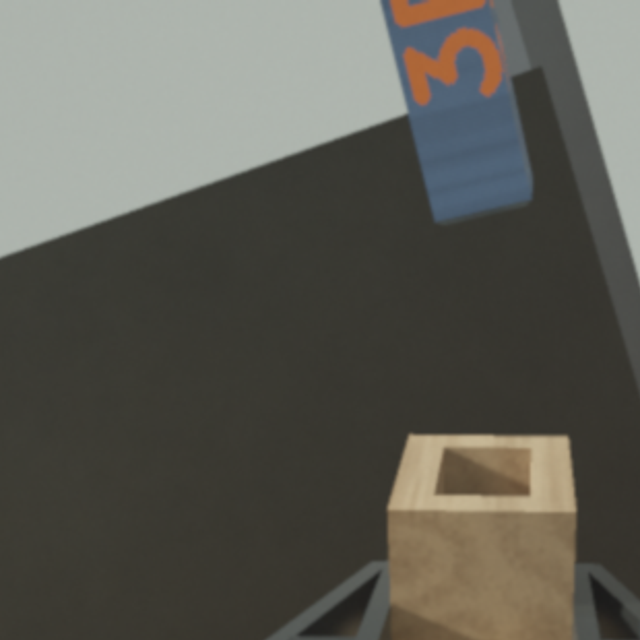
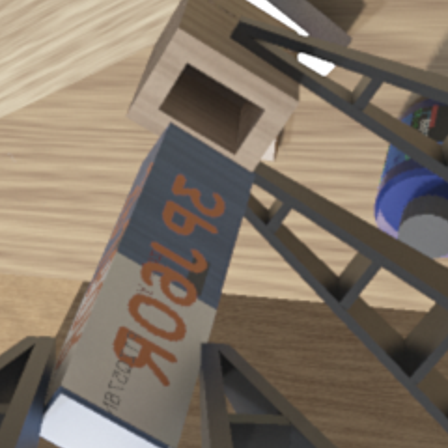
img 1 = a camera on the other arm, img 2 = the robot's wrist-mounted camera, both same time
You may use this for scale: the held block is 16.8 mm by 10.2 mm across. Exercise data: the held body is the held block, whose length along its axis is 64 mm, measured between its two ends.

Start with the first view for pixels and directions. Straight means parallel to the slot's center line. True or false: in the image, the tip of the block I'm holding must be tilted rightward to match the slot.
False

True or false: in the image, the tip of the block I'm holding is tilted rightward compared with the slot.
True

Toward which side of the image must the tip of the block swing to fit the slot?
Left
